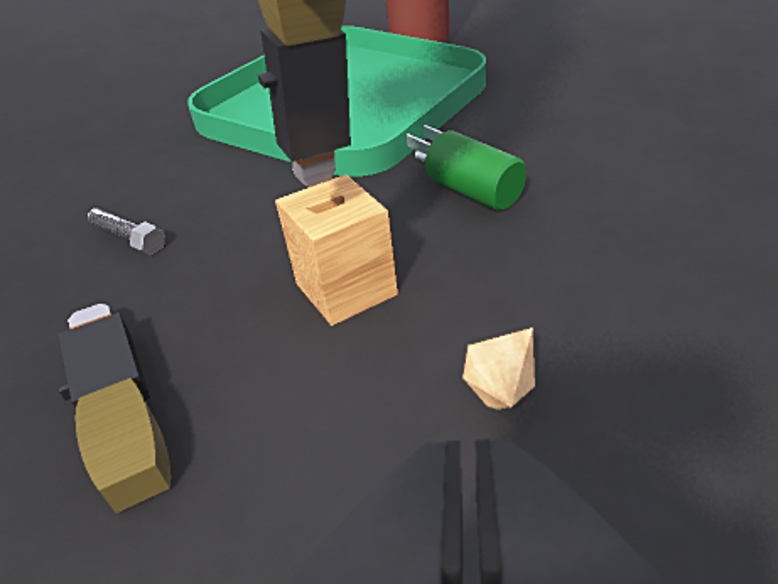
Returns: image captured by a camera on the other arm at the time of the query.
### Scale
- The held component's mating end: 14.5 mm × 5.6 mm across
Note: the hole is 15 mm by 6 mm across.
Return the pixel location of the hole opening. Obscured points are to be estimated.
(327, 203)
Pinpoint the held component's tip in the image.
(317, 180)
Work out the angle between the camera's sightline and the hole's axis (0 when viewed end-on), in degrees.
57.3°
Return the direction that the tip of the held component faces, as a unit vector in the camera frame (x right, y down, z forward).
[-0.10, 0.69, 0.71]
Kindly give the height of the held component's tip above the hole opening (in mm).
17.8 mm
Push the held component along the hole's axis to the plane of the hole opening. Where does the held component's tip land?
(325, 222)
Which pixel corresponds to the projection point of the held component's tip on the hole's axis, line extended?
(319, 162)
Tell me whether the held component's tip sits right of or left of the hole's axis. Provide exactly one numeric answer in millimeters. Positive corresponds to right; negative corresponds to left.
-2.1
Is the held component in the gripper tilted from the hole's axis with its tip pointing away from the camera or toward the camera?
away
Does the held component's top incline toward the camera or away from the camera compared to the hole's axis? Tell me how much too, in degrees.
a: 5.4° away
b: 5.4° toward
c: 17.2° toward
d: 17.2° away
b
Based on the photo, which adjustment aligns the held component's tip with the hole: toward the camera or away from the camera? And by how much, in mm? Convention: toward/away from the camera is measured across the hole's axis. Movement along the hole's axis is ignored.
away, 12.3 mm
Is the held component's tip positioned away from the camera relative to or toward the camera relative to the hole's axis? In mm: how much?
toward, 12.3 mm
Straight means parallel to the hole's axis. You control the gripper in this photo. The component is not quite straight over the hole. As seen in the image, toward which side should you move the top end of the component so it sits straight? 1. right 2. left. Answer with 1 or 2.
2
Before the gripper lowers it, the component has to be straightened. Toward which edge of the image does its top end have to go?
Left
